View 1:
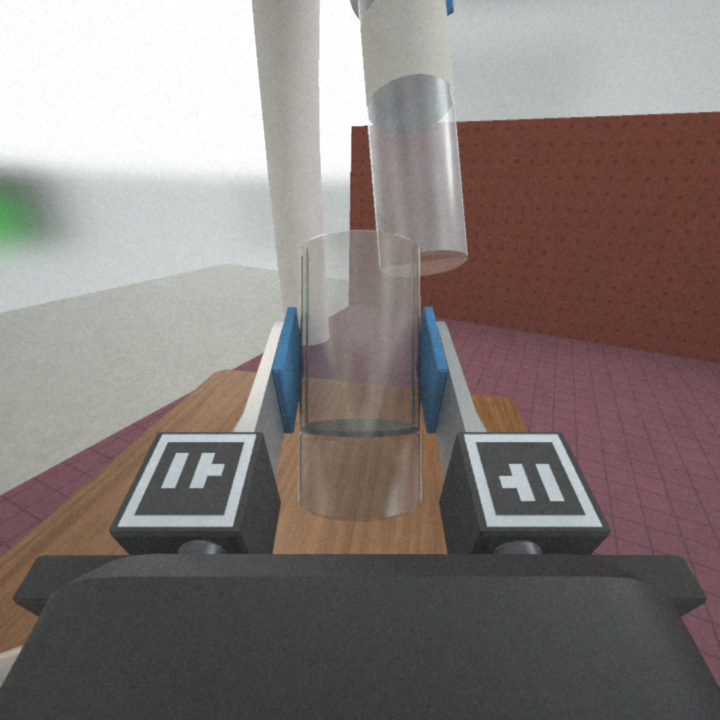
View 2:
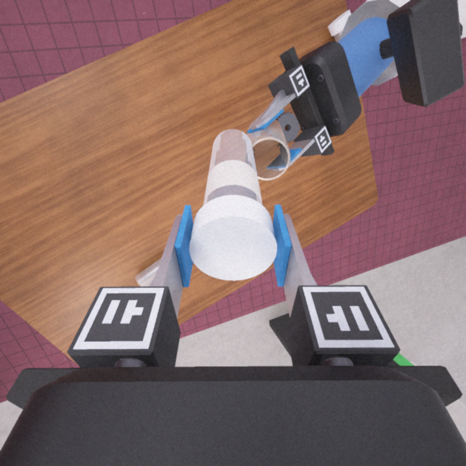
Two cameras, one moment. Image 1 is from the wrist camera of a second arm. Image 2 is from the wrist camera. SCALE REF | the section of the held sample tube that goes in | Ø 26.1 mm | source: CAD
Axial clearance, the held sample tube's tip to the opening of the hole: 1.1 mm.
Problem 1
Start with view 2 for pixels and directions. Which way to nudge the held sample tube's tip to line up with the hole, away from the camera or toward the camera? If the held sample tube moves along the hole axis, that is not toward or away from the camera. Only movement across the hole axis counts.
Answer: Away
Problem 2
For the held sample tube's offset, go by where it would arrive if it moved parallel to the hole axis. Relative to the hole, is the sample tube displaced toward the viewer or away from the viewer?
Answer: Toward the viewer
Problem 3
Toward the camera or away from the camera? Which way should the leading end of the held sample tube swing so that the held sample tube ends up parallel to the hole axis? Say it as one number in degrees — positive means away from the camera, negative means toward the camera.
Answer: +3
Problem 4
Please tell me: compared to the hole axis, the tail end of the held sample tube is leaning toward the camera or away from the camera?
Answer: Away
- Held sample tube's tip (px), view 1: [423, 267]
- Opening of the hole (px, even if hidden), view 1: [360, 252]
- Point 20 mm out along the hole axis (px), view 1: [360, 176]
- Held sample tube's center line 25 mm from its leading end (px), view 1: [416, 185]
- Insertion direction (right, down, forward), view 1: [0.00, 1.00, -0.05]
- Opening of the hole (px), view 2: [267, 159]
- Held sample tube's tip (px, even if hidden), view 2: [232, 148]
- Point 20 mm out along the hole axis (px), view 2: [269, 171]
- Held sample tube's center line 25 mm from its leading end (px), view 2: [232, 164]
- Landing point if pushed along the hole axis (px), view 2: [232, 148]
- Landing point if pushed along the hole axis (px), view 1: [423, 270]
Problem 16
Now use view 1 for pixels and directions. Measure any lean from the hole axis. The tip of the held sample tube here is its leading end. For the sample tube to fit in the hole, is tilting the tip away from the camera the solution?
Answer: No
